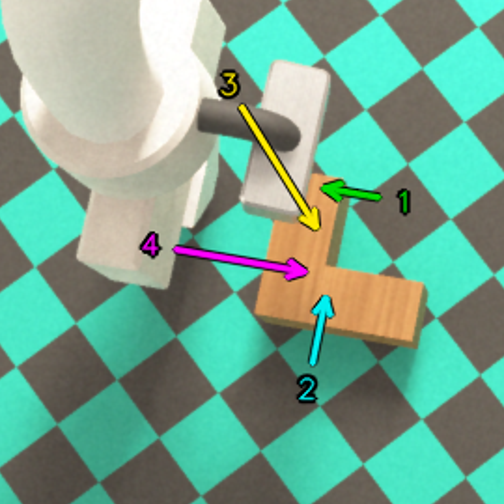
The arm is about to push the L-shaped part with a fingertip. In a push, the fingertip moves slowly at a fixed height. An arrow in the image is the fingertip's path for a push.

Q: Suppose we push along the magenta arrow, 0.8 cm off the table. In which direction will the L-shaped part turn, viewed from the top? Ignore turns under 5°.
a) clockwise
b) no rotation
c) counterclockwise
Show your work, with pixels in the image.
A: The push goes from (176, 249) to (303, 271).
In the image, it goes mostly right.
The center of mass is at (331, 274).
The push's line passes through the center of mass.
Pushing right, through the center of mass, slides it with almost no turn.
Answer: b
